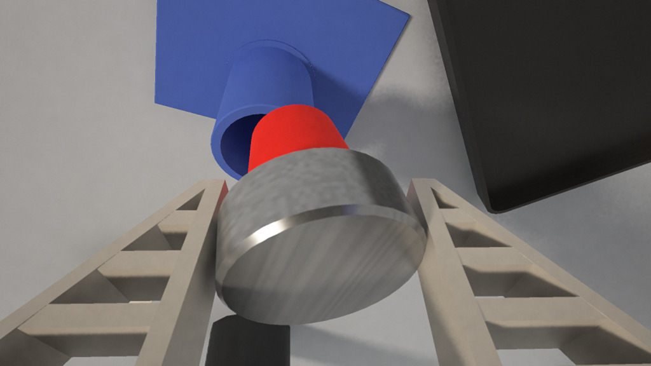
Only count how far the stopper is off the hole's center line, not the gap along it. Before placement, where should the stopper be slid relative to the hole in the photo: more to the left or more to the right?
It should be slid more to the left.

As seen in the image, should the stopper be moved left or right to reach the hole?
Left

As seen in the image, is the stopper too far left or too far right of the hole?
Too far right

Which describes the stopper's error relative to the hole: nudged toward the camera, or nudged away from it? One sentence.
It's nudged toward the camera.

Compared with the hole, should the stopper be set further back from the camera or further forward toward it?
Further back

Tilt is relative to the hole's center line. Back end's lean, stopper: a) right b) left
a

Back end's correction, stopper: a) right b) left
b

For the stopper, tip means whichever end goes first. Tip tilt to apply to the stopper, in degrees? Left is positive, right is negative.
-7°
